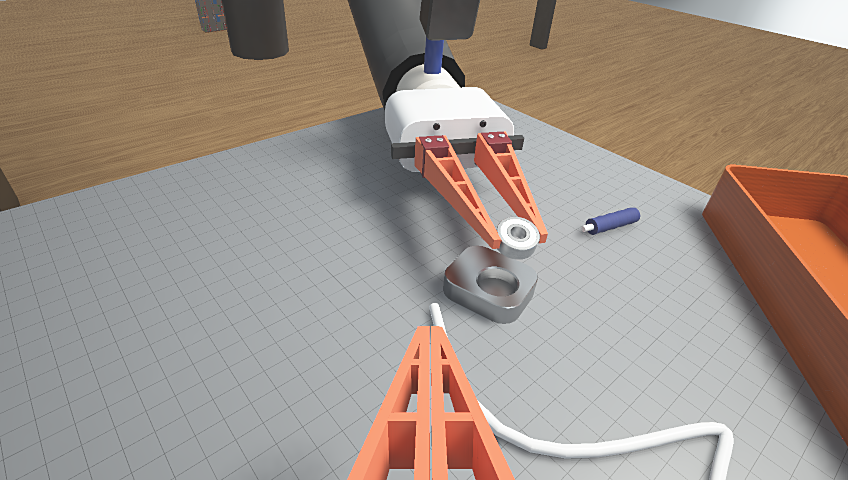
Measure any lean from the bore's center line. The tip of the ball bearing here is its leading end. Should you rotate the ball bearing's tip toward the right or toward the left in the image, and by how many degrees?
Toward the right, 5°
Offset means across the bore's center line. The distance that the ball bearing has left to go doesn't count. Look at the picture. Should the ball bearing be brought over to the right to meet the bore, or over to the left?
left
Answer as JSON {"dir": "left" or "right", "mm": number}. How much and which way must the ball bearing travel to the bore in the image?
{"dir": "left", "mm": 5.0}
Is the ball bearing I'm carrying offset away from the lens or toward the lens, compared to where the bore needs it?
It's offset away from the lens.
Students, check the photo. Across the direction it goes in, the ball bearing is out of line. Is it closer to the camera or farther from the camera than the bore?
Farther
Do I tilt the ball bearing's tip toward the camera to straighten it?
Yes.
